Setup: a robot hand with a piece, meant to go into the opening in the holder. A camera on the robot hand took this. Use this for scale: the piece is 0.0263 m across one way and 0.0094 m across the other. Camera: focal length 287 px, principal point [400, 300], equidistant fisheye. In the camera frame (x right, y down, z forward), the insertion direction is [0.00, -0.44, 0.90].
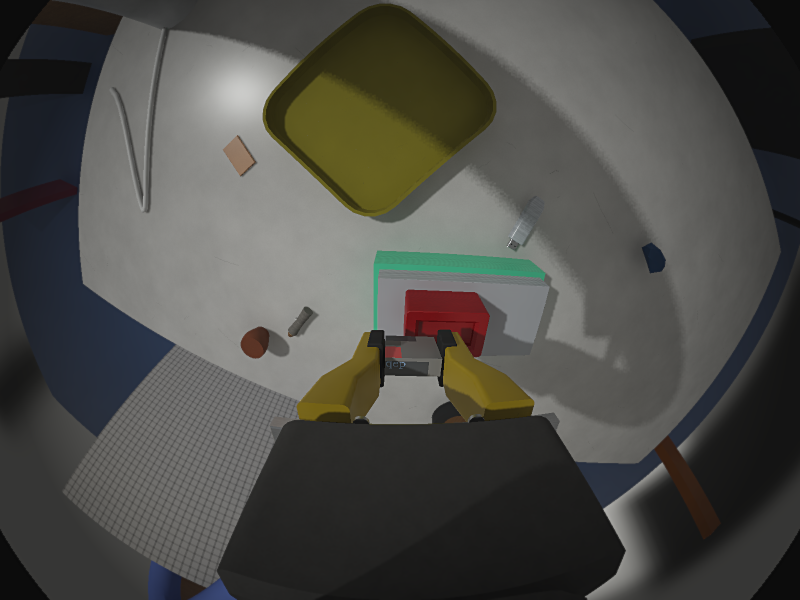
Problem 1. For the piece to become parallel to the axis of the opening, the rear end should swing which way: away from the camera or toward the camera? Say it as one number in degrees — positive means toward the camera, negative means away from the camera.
-11

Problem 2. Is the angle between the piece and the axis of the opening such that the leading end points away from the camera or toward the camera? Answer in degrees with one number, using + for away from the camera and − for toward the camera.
11

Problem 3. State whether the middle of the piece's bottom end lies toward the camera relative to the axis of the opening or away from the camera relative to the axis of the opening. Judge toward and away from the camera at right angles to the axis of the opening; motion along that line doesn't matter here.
toward

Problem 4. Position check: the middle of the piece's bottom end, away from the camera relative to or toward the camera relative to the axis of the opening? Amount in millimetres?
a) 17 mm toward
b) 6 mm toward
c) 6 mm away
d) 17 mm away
b

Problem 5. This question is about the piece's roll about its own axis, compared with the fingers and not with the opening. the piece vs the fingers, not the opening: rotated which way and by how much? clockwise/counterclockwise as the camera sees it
clockwise, 3°

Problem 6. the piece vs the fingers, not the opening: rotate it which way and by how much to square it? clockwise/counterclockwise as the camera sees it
counterclockwise, 3°

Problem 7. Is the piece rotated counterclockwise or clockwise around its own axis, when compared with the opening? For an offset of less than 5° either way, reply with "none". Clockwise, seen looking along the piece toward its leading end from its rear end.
none

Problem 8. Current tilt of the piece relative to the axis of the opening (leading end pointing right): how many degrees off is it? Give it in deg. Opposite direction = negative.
-4

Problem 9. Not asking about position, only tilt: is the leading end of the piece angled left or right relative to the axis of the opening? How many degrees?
left, 4°

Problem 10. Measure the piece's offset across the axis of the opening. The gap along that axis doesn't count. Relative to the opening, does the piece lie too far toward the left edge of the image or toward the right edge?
It lies too far toward the left edge.

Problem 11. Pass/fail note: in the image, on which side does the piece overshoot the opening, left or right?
Left
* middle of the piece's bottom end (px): [409, 344]
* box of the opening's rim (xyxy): [417, 323, 476, 347]
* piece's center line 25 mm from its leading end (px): [412, 365]
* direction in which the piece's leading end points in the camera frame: [-0.04, -0.26, 0.97]
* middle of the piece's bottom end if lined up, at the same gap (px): [449, 346]
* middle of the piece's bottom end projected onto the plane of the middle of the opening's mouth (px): [408, 333]
